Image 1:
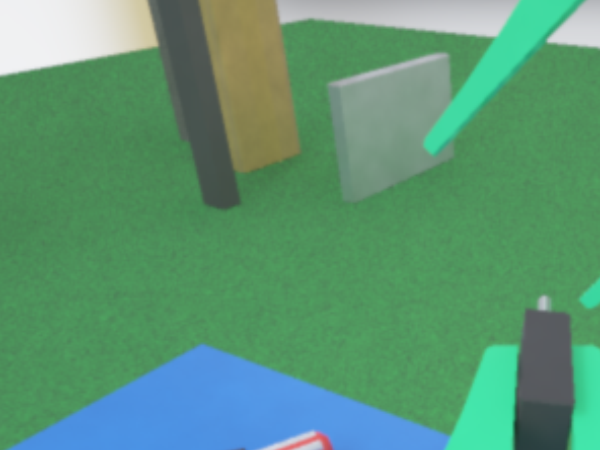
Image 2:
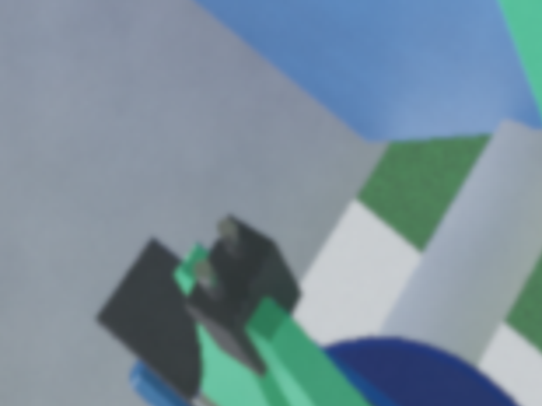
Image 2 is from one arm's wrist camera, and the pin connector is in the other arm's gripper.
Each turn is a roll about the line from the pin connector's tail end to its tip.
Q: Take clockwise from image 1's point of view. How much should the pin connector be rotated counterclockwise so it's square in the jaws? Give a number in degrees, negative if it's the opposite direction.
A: 7
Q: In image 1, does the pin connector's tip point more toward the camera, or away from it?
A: away
